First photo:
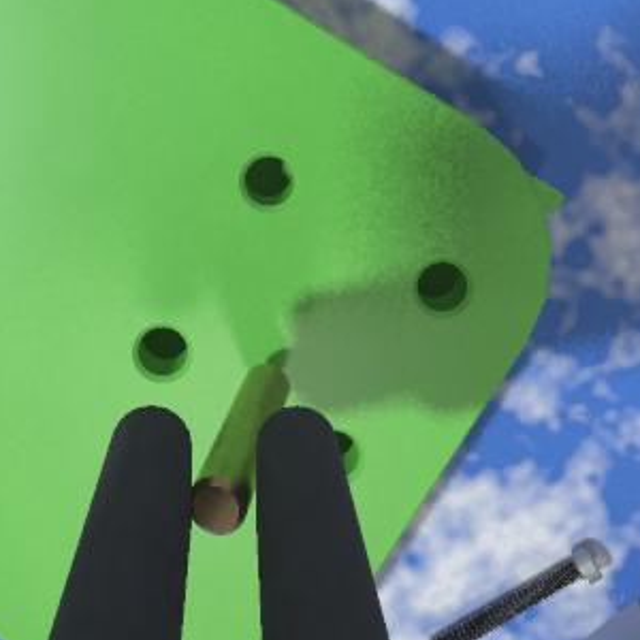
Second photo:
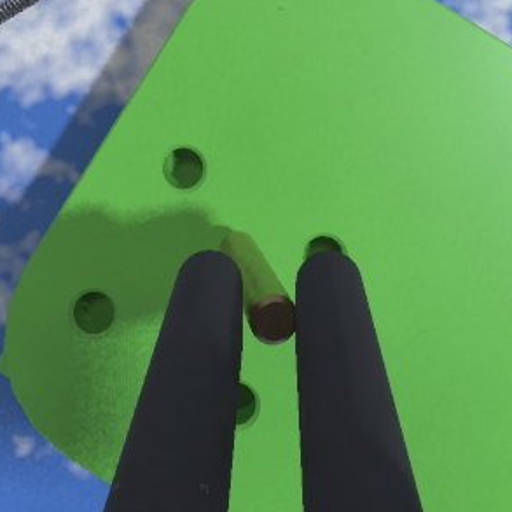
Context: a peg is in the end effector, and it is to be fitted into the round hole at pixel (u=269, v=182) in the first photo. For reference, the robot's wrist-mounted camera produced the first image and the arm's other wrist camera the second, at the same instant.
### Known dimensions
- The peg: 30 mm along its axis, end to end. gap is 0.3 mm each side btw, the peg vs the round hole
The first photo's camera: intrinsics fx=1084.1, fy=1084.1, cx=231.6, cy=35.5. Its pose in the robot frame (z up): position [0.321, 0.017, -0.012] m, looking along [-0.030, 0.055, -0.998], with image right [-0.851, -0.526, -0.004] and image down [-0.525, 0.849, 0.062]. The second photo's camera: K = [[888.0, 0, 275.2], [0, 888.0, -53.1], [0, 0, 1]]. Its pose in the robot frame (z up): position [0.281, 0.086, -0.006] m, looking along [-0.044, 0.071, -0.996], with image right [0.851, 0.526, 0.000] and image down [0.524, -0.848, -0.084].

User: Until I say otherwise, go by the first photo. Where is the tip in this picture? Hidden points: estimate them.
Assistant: (267, 385)

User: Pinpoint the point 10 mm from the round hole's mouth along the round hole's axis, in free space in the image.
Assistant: (272, 200)

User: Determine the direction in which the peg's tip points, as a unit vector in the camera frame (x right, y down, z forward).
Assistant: [0.18, -0.05, 0.98]

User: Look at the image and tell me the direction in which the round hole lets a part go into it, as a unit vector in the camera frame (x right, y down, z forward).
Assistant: [0.00, -0.06, 1.00]

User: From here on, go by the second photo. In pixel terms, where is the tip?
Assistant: (237, 249)

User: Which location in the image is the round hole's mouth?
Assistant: (235, 405)

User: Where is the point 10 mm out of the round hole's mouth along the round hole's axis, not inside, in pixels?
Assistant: (231, 438)

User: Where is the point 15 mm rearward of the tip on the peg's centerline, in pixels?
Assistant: (253, 281)

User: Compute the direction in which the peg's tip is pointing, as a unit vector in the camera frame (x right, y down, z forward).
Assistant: [-0.18, 0.07, 0.98]

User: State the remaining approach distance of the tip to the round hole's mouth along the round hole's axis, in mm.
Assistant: 4.1 mm

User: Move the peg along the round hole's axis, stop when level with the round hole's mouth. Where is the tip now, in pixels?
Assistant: (238, 242)

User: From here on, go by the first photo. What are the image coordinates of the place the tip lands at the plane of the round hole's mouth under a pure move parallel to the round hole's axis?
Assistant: (266, 371)

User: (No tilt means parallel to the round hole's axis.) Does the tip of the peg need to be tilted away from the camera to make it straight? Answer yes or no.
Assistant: no

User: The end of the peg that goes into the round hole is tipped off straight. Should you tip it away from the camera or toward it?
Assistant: toward

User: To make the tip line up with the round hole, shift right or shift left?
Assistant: Right

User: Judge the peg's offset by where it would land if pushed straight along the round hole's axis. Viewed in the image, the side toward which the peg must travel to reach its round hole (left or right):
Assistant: Right

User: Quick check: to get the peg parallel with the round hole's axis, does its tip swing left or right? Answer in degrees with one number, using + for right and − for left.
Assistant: -10.3

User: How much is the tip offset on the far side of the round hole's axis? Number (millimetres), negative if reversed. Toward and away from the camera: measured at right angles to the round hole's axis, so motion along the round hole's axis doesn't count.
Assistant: 22.6

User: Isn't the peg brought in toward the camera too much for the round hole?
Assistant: No

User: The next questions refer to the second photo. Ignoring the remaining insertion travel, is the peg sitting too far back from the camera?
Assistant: No.

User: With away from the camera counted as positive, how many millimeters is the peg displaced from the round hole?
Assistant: -22.6 mm
